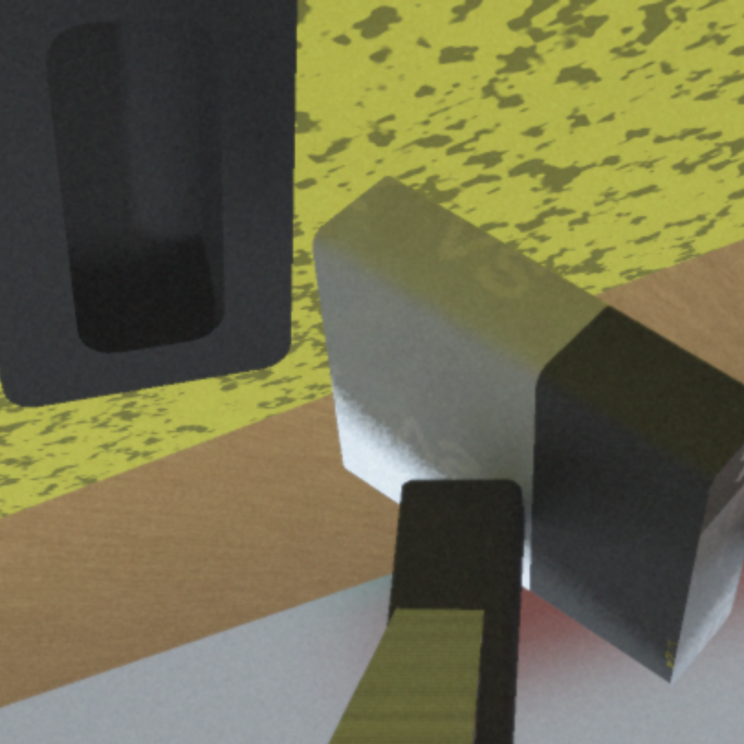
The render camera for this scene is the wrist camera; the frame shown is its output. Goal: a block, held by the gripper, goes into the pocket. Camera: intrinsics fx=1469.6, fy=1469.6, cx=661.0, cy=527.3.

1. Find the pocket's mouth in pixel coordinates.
(144, 199)
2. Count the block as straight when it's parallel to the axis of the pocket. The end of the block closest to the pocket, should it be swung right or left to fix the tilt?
It should be swung right.
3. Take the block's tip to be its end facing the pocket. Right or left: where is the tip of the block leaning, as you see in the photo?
left
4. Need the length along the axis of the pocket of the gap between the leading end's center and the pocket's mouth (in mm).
20.2
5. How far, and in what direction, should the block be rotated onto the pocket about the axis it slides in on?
10 degrees clockwise
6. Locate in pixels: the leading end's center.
(367, 333)
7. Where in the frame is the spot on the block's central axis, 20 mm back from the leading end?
(553, 451)
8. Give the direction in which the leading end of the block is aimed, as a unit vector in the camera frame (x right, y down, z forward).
[-0.82, -0.52, 0.26]
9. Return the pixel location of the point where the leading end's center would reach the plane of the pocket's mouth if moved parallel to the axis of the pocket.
(293, 194)
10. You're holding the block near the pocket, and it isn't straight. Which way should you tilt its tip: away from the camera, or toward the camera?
away
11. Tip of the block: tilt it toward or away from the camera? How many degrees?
Away, 10°
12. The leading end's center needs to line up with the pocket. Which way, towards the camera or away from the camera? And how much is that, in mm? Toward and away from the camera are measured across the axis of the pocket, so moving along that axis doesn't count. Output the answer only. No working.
5.8 mm towards
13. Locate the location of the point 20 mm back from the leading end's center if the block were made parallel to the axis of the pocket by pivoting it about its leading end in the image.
(454, 498)
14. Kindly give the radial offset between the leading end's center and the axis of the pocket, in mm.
13.5
